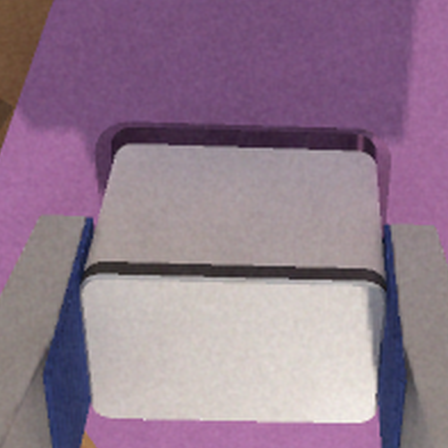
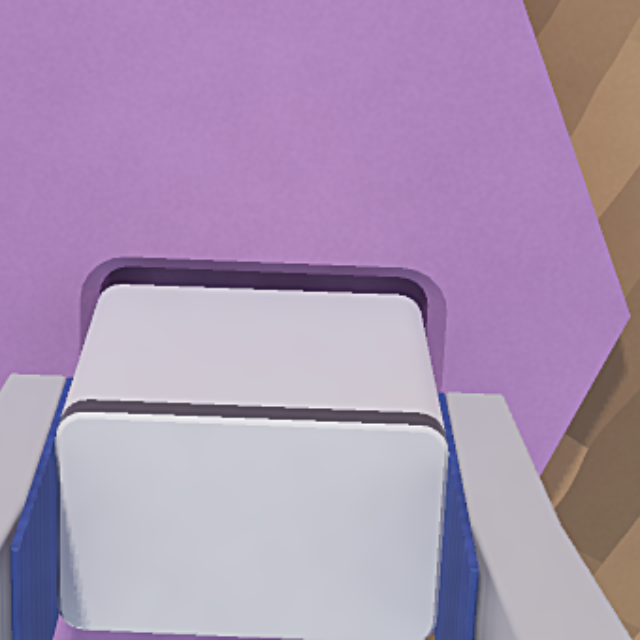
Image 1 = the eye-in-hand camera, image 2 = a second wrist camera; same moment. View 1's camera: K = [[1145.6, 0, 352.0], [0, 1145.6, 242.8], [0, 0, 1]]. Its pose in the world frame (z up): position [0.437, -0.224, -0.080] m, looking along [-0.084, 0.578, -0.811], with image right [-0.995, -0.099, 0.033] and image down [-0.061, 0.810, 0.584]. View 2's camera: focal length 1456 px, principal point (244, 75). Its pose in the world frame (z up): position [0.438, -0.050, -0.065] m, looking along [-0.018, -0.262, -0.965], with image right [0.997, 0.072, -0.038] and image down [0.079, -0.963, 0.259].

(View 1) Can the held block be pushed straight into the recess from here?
Yes. It's lined up and straight, so guide it straight in.
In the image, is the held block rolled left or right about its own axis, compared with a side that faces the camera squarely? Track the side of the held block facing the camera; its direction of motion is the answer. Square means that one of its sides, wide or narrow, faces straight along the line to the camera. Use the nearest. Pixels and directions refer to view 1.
left
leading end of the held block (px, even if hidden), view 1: (246, 215)
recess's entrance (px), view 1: (244, 210)
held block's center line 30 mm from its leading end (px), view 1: (234, 350)
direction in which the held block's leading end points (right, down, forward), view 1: [-0.03, -0.58, 0.81]
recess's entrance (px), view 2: (260, 377)
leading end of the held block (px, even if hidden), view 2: (256, 382)
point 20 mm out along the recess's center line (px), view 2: (255, 466)
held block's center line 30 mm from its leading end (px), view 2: (249, 527)
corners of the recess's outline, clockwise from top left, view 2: (97, 271), (431, 285), (418, 479), (97, 465)
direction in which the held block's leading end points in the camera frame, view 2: [0.03, -0.26, 0.97]
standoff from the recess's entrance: 1 mm
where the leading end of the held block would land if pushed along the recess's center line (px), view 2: (257, 377)
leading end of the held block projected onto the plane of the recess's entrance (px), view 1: (246, 210)
